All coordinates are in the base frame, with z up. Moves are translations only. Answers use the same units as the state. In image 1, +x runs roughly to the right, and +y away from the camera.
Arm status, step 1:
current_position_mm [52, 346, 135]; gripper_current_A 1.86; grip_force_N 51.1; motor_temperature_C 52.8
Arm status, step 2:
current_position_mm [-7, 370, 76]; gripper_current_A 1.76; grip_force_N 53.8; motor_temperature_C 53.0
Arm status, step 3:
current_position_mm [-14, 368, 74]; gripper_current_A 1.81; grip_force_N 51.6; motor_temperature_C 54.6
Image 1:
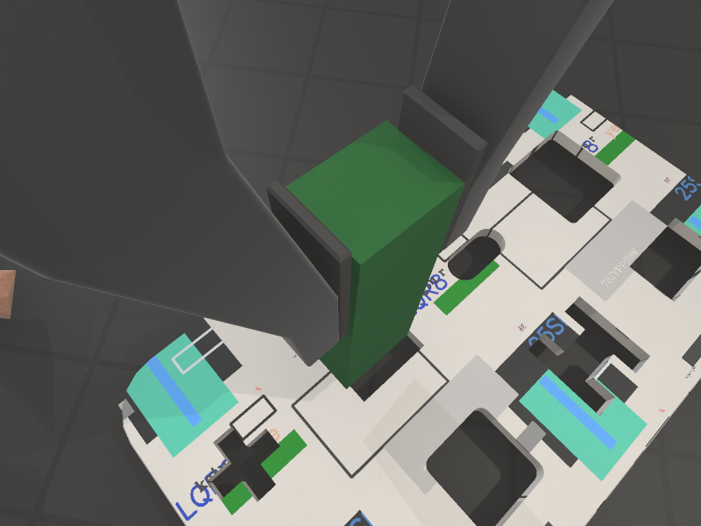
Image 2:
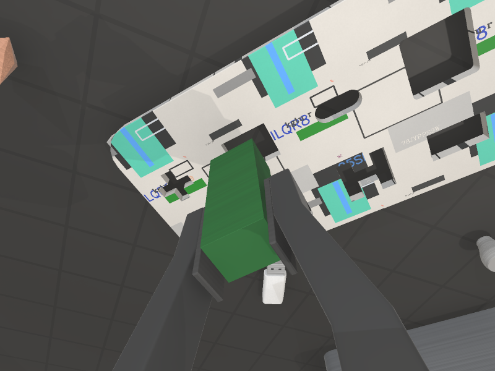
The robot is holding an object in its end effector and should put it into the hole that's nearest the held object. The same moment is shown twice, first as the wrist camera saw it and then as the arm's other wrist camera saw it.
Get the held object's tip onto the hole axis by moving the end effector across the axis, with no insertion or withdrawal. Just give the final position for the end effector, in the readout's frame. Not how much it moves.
[-8, 370, 74]
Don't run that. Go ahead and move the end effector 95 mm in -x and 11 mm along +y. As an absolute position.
[-109, 379, 74]
